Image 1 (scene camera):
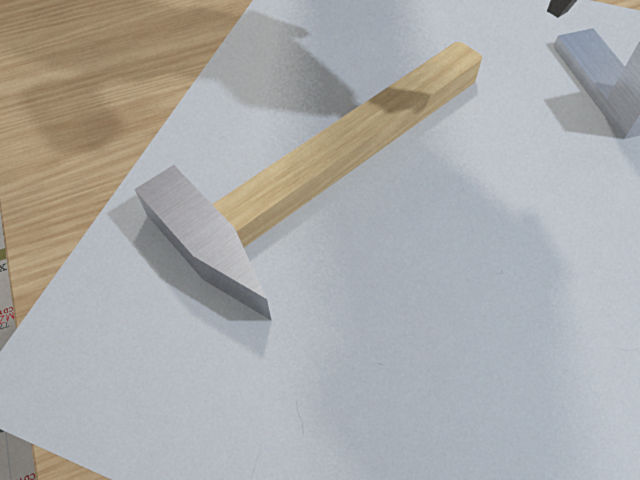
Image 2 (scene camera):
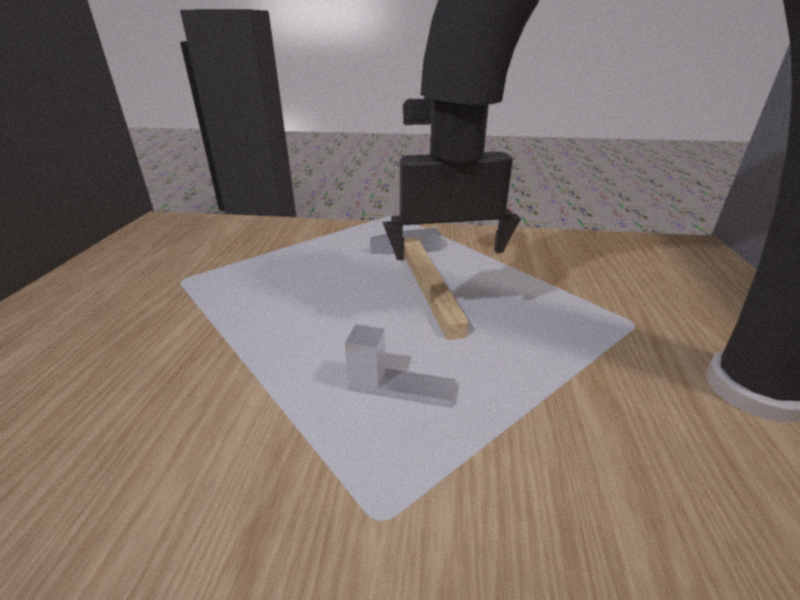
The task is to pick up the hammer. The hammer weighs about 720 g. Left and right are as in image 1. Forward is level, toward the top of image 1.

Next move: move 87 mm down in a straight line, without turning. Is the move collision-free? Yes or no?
Yes
